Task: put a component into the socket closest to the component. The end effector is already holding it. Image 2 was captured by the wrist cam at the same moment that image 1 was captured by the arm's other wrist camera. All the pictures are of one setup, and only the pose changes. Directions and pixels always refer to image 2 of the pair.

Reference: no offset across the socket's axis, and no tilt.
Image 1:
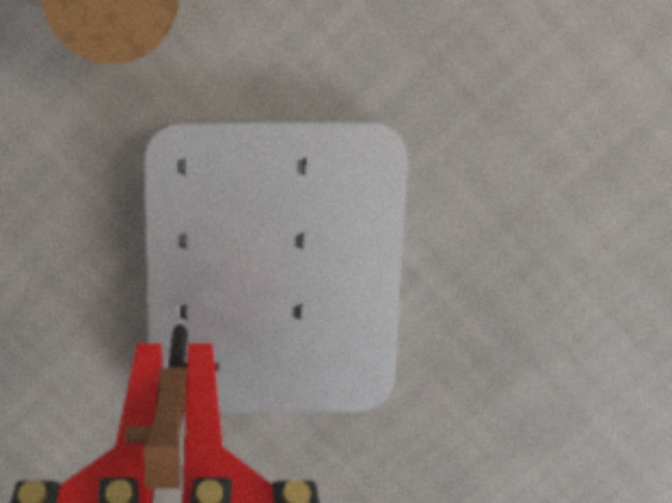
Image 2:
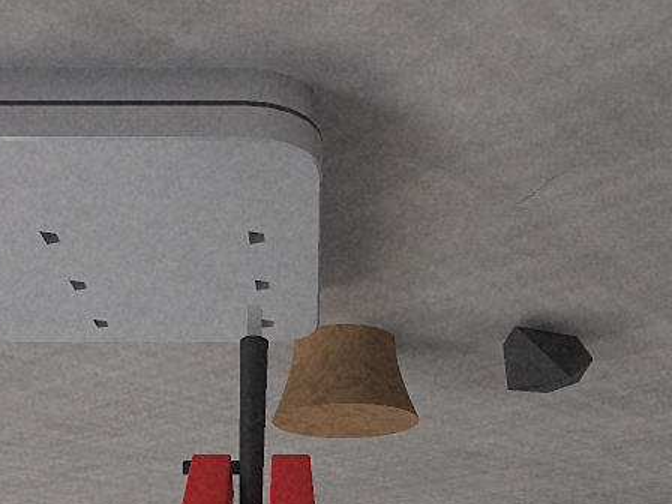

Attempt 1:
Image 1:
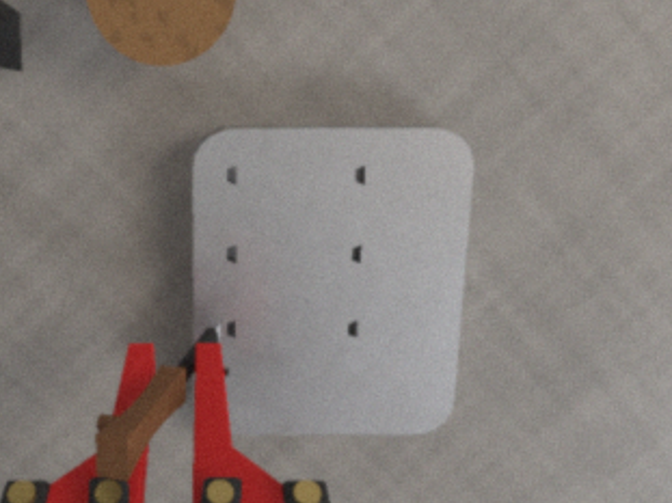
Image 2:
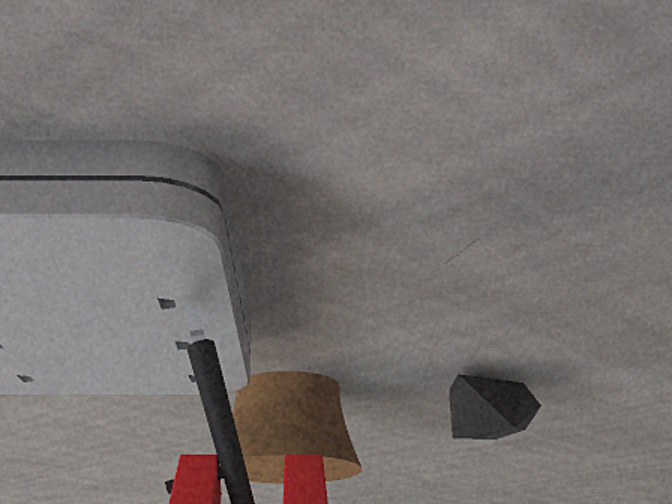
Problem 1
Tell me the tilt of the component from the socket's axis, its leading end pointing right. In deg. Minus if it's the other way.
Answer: -17

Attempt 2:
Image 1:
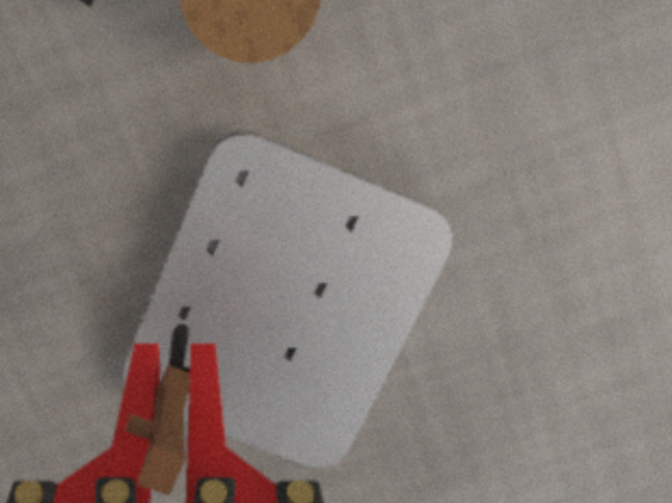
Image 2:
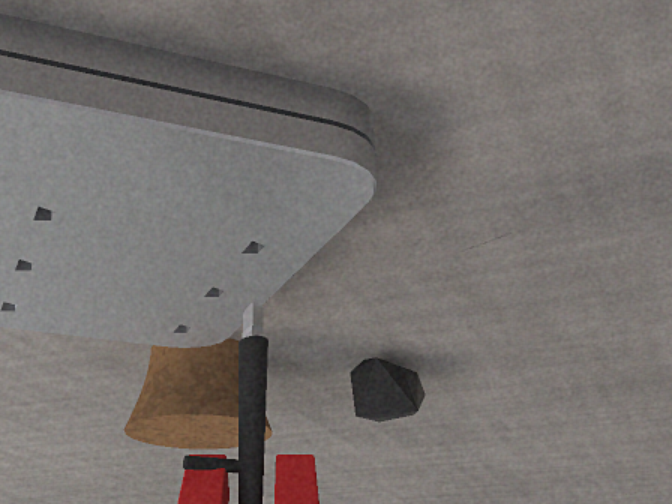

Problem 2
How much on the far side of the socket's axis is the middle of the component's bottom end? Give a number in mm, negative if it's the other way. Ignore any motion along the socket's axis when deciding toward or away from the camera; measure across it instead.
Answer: 0.1

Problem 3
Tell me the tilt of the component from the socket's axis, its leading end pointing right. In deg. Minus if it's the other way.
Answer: 0

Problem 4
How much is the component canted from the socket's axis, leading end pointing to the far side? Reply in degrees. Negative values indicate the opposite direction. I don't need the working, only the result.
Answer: 0
